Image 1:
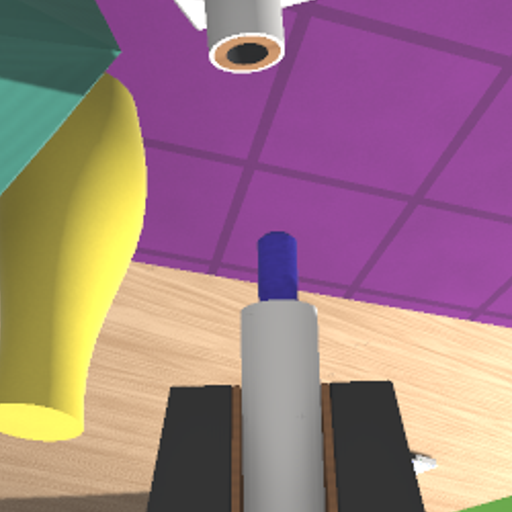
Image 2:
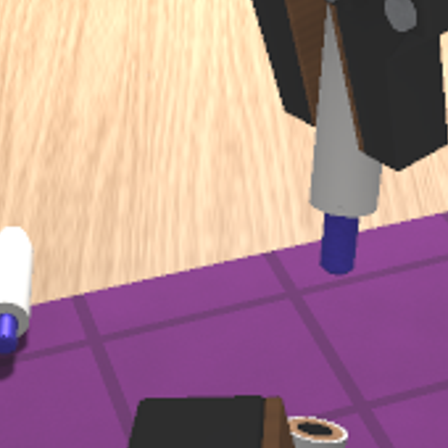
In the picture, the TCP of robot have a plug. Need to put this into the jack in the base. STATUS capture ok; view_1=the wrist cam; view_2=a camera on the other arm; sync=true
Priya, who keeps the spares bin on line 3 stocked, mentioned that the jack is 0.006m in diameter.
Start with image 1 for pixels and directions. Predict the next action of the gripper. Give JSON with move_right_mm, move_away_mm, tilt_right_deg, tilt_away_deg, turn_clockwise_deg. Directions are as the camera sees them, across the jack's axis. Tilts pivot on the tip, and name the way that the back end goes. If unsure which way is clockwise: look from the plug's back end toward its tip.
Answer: {"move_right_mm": -1.8, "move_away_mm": 0.5, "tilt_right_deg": 4, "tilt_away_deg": 9, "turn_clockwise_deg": 0}
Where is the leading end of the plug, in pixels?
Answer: (276, 236)
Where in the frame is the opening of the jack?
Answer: (247, 53)
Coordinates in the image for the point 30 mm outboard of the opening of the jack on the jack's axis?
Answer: (266, 262)
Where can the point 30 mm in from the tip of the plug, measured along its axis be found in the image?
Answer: (282, 449)
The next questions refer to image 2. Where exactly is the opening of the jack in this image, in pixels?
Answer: (315, 429)
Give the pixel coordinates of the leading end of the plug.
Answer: (336, 270)
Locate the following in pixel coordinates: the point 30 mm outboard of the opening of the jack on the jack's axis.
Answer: (349, 252)
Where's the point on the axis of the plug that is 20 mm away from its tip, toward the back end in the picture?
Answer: (349, 148)
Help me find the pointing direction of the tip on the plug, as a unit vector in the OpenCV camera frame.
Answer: [-0.14, 0.87, 0.47]
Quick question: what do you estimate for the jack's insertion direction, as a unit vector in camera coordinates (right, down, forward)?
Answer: [-0.21, 0.92, 0.32]
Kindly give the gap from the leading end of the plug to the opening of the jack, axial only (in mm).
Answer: 26.6 mm
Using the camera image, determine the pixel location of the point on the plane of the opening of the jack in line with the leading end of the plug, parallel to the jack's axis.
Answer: (306, 425)
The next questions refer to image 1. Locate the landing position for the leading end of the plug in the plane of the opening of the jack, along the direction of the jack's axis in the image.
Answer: (259, 50)
